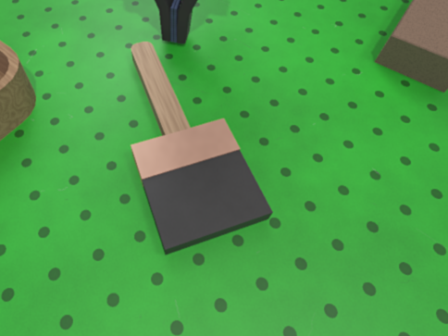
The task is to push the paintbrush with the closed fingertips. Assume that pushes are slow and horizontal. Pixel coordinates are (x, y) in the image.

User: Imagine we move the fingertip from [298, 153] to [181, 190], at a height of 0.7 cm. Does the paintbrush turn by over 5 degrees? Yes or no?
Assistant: Yes

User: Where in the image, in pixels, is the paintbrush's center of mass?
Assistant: [182, 147]

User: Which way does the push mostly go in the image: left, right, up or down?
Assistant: left
